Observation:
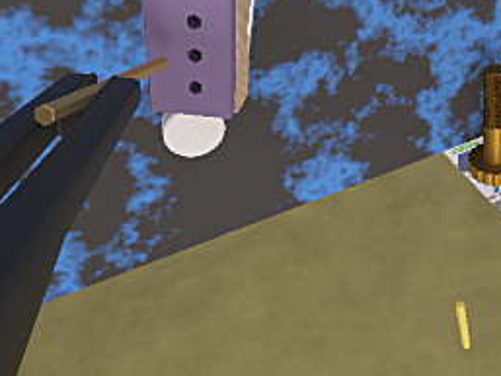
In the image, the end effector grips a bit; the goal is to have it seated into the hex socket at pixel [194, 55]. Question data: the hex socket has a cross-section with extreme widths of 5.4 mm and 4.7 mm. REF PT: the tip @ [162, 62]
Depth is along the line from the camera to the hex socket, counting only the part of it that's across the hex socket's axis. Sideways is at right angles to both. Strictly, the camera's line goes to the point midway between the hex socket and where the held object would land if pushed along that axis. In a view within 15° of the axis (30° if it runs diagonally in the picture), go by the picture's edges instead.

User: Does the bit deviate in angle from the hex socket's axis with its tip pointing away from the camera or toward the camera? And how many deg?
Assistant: Away, 11.9 degrees
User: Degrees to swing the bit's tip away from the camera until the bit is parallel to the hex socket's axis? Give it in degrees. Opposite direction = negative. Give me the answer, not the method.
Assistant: -11.9
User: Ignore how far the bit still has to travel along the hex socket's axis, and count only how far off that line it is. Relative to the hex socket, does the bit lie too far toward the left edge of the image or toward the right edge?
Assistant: It lies too far toward the left edge.
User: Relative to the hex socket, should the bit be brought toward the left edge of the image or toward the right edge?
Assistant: It should be brought toward the right edge.
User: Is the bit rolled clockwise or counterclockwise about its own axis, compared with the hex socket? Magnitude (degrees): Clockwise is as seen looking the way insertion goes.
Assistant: Unclear from this view: probably between 10.0 degrees clockwise and 29.0 degrees counterclockwise. I'd look again from closer, or from another side.
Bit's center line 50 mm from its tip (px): [88, 95]
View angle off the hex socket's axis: 29.4 degrees
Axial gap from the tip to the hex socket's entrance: 7.9 mm
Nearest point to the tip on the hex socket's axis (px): [186, 64]
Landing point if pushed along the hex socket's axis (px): [171, 53]
